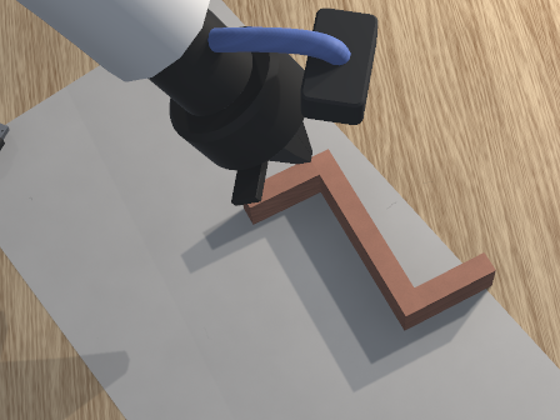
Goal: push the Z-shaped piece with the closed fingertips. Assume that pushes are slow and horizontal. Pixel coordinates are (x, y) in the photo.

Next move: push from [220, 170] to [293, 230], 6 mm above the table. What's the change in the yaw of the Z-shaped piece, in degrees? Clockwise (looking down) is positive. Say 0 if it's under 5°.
-11
